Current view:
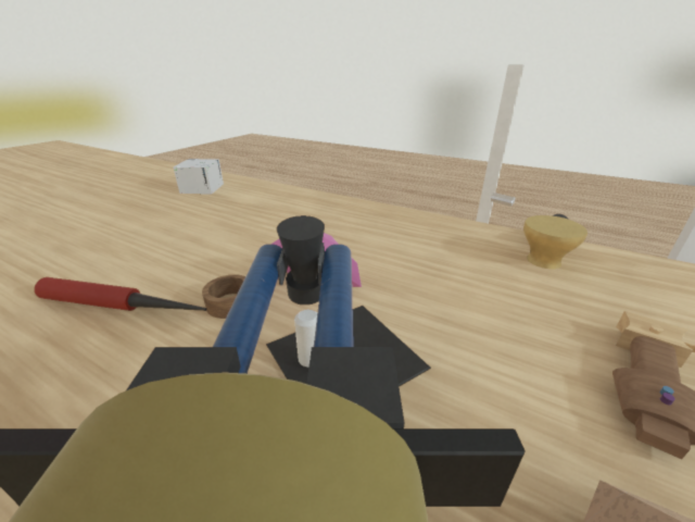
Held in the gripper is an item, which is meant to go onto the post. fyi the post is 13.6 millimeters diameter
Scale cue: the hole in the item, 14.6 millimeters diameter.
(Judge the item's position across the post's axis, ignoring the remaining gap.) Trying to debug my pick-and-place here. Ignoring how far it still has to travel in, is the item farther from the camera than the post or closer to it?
Farther
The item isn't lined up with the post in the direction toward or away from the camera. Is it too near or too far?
Too far
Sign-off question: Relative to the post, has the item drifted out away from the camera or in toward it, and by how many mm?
Out away from the camera, 4.4 mm
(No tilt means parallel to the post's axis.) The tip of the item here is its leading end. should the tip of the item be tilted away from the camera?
no
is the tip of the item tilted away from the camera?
yes
